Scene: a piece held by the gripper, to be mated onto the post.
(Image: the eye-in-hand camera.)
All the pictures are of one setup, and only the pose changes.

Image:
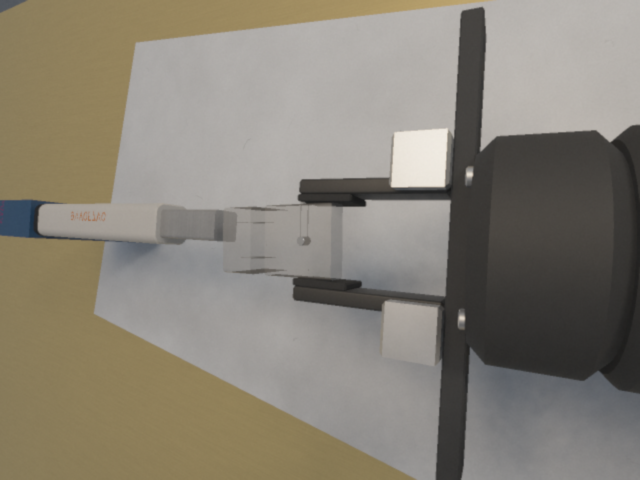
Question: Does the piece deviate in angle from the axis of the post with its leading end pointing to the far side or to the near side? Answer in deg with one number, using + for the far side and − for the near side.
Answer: +0.2
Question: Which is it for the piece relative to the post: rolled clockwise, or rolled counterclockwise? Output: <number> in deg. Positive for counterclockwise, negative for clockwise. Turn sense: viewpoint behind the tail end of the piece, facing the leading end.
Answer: +2.8
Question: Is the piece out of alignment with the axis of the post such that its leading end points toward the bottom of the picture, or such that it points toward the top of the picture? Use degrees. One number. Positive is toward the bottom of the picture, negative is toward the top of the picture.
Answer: +1.7
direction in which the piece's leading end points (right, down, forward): [-0.86, -0.01, 0.51]

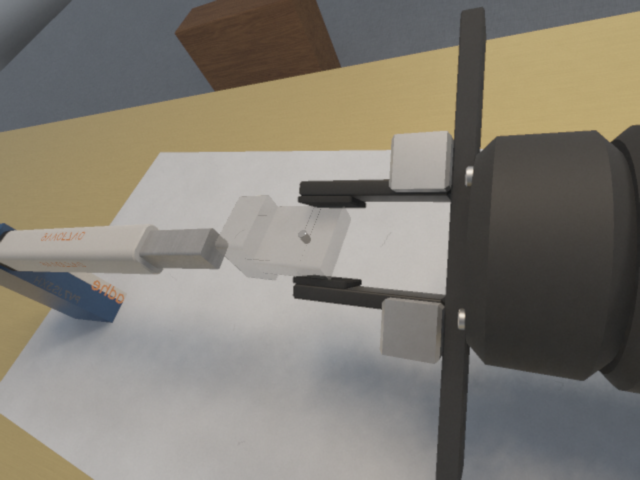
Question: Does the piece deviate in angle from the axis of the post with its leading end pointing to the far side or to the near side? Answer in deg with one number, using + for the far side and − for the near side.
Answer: +5.3
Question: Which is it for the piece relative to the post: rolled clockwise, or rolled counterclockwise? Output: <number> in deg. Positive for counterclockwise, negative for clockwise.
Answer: -1.8
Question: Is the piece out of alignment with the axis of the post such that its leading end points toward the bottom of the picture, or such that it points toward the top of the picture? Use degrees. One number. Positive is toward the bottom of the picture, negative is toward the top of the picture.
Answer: -3.4
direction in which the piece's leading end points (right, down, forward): [-0.86, -0.04, 0.51]

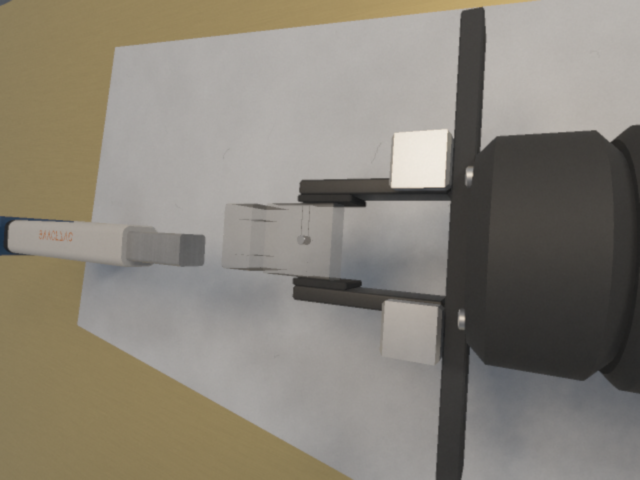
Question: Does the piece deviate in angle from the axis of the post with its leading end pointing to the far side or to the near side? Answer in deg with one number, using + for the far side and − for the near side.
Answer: 0.0
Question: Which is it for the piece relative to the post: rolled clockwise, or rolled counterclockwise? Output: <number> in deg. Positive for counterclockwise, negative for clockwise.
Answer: -0.9
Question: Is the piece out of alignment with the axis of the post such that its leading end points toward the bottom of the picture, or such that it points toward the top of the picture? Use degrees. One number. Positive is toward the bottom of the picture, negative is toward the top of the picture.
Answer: 0.0
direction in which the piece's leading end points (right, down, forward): [-0.86, -0.04, 0.51]

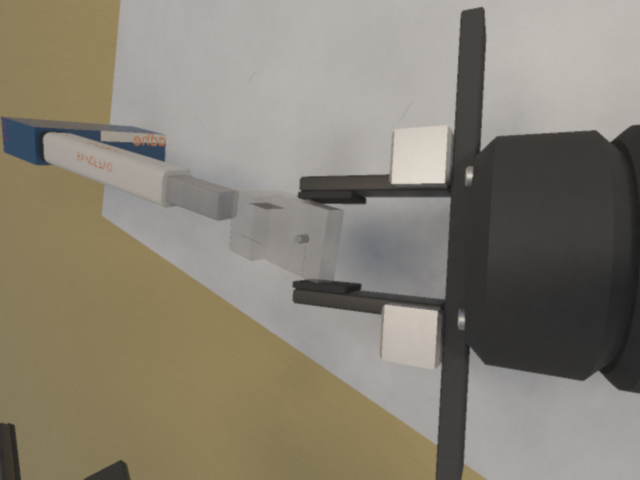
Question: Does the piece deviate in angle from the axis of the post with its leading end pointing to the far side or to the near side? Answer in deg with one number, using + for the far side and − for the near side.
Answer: +13.3
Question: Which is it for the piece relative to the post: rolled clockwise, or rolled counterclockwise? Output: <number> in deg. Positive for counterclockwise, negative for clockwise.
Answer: -1.3
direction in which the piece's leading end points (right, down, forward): [-0.71, -0.27, 0.65]
